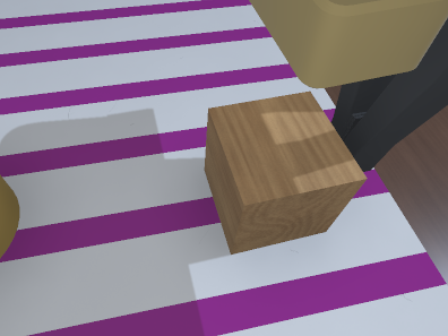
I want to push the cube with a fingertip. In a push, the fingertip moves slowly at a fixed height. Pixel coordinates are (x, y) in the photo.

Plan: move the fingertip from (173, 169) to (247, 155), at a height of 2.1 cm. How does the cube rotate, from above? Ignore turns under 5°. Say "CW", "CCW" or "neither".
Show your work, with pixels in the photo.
In the photo, it goes mostly right.
The center of mass is at (270, 173). Projected to the push's height, it's at (268, 178).
The push's line passes above the center of mass.
Pushing right, above the center of mass, turns it clockwise.
Answer: CW
